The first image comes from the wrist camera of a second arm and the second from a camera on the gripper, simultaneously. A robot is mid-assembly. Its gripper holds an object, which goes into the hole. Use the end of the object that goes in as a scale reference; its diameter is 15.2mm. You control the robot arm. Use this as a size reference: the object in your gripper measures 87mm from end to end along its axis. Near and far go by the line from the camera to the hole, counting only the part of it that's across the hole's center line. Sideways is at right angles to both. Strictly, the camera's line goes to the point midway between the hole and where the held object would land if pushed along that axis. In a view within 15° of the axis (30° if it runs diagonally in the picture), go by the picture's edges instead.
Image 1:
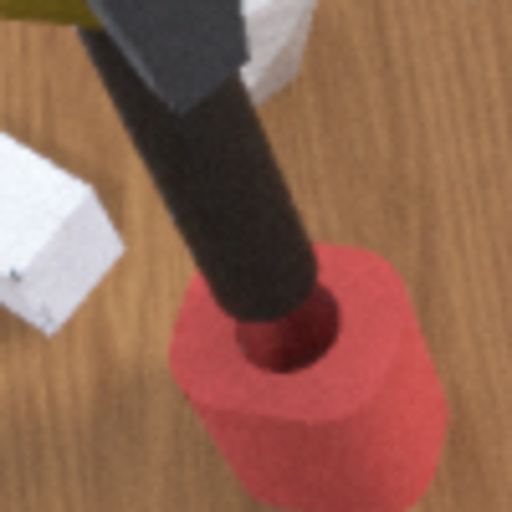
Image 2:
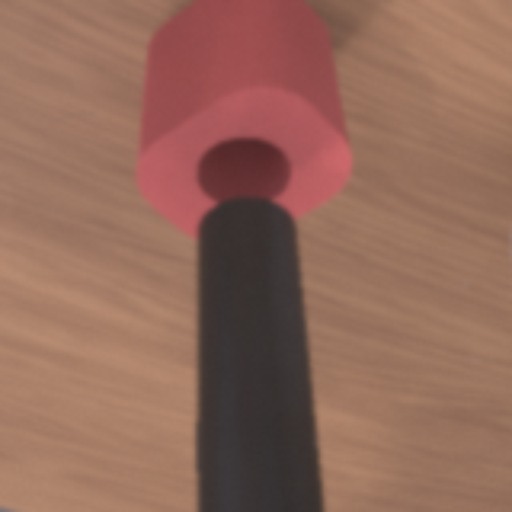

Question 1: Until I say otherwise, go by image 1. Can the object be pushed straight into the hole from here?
Yes. It's lined up and straight, so push it straight in.
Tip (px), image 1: (264, 274)
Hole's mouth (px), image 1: (288, 324)
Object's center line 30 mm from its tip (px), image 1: (203, 145)
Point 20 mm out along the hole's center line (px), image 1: (251, 249)
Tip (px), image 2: (246, 233)
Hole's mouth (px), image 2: (243, 173)
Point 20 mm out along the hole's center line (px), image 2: (247, 263)
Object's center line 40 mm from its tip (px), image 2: (257, 457)
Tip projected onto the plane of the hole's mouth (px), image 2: (244, 174)
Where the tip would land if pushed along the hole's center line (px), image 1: (288, 324)
